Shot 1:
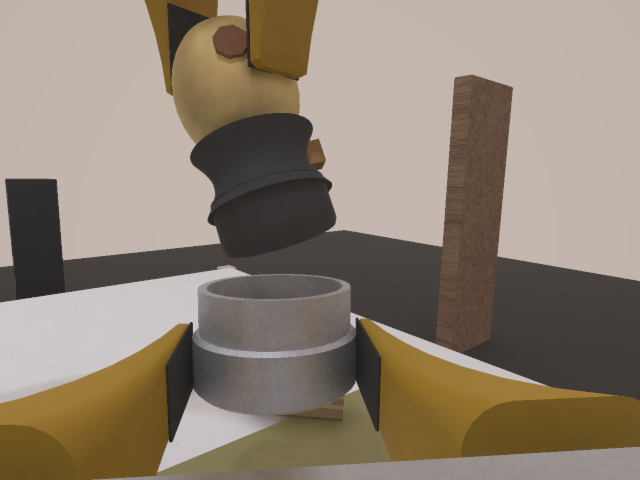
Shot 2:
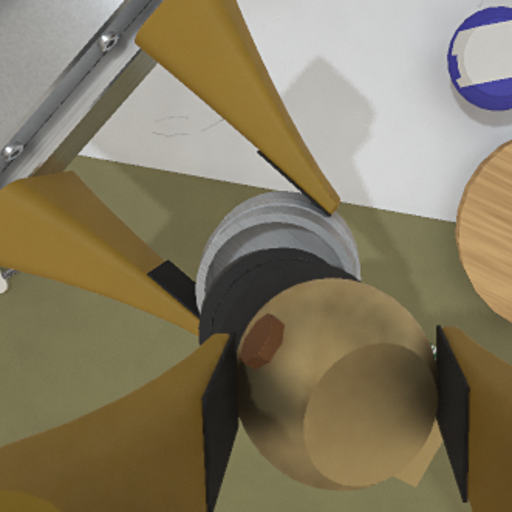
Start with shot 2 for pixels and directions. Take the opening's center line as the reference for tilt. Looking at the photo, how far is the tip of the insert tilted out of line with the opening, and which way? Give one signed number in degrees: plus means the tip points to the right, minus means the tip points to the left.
-20°
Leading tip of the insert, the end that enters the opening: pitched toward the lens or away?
Away
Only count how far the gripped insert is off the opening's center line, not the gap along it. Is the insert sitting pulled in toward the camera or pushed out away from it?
Pushed out away from the camera, 1.6 mm.
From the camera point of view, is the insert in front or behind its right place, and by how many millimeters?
Behind, 1.6 mm
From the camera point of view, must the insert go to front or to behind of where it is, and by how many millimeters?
To front, 1.6 mm
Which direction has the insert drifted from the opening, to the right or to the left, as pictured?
It has drifted to the left.
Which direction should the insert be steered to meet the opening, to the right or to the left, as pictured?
It should be steered to the right.
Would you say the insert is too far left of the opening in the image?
Yes
